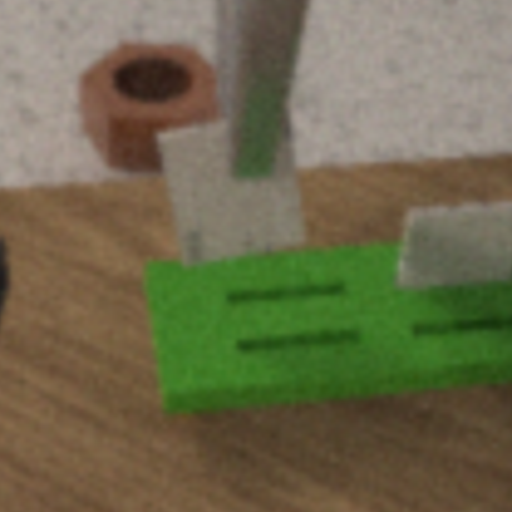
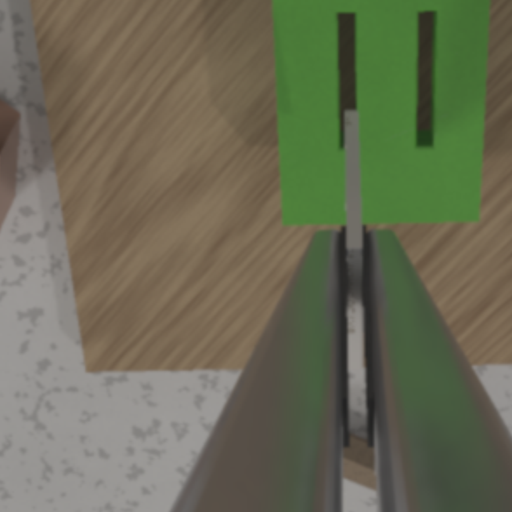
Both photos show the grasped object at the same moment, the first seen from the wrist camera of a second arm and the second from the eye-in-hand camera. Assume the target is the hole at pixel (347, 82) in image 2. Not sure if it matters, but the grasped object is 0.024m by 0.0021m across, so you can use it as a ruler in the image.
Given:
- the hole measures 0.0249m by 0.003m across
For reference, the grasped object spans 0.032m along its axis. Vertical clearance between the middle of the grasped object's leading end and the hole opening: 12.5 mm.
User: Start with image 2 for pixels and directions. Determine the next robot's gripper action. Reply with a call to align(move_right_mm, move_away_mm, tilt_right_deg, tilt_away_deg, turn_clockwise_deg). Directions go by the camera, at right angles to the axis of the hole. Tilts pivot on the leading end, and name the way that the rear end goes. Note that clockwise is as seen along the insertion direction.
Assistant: align(-0.1, -9.8, 1, -9, 0)
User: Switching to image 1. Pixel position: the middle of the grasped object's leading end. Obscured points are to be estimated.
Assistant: (243, 252)
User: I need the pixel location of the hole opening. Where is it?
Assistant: (288, 292)
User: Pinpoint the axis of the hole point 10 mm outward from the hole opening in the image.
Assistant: (291, 256)
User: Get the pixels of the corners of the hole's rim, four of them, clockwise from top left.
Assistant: (226, 291), (346, 281), (349, 292), (228, 302)
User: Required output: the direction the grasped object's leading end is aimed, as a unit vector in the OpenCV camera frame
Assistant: [0.12, 0.77, 0.63]
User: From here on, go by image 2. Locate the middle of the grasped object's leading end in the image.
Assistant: (352, 170)
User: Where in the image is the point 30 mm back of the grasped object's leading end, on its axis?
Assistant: (354, 301)
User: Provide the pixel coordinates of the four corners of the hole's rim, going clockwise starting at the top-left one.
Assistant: (337, 13), (356, 12), (357, 148), (339, 148)
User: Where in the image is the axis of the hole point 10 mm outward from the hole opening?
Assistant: (348, 109)
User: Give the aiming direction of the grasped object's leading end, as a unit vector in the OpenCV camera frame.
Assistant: [0.00, -0.61, 0.79]
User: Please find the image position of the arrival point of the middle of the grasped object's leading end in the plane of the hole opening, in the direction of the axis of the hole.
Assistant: (350, 134)
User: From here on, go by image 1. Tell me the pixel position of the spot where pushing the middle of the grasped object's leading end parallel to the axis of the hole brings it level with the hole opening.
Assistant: (240, 297)
